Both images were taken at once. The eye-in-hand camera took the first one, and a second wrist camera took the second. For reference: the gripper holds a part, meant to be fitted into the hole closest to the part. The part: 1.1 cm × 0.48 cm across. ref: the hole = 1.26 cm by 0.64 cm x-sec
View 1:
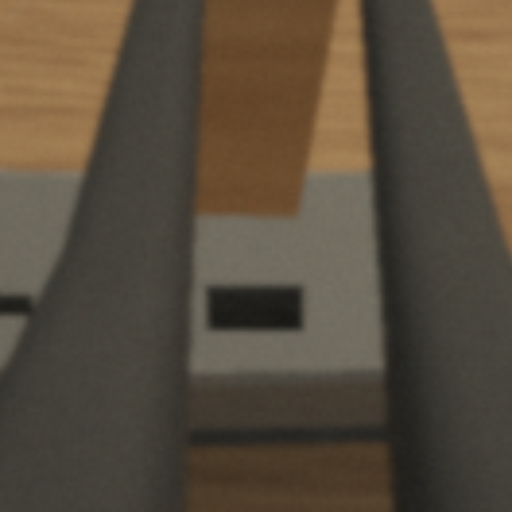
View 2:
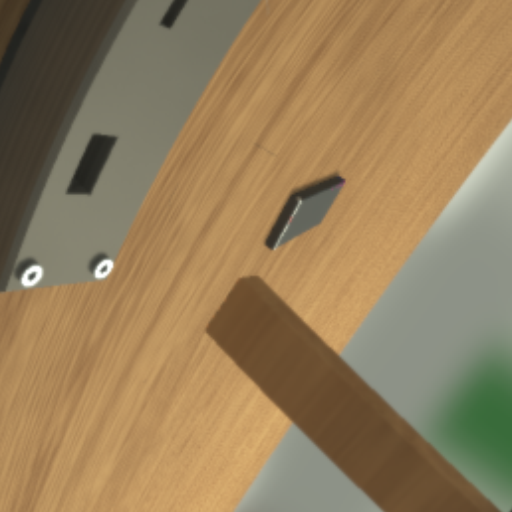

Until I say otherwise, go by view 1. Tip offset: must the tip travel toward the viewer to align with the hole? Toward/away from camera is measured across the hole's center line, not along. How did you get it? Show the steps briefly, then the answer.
View 1: tip at x=245, y=197, hole at x=254, y=308
View 2: tip at x=229, y=301, hole at x=91, y=165
Let g be the gap along the axis, d the offset away from view 1's camera, and s the offset to the right in view 1
s ≈ -0.1 mm
In view 1 it looks 12.3 mm out along the axis: 0.33 g + 0.94 d = 12.3
In view 2 it looks 30.2 mm out along the axis: 0.75 g + 0.58 d + 0.33 s = 30.2
Solving: g = 41.4 mm, d = -1.5 mm
=> no

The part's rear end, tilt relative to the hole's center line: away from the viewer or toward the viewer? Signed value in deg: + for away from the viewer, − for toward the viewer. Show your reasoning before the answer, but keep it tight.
If it were straight, the part would be seen about 23° from end-on
It's seen about 25° from end-on
Its rear end leans 25 - 23 = 2° away from the viewer, so its tip points toward the viewer
=> 2

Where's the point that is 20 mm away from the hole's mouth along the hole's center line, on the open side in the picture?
x=250, y=255

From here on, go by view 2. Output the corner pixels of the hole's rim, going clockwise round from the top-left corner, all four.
x=93, y=133, x=117, y=137, x=90, y=194, x=66, y=193

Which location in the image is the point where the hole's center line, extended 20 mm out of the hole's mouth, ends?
x=152, y=223

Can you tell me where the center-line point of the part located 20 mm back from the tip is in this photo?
x=317, y=390

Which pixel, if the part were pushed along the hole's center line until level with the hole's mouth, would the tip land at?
x=85, y=164

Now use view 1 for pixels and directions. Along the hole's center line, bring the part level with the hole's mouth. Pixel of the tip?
x=254, y=320

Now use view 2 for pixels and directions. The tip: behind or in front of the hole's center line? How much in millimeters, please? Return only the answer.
1.5 mm in front

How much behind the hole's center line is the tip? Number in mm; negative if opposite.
-1.5

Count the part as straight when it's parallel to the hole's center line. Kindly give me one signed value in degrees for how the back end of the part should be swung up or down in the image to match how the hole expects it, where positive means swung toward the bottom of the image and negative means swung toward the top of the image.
-3°

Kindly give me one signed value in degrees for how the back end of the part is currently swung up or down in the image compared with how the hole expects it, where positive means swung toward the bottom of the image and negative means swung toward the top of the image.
+3°
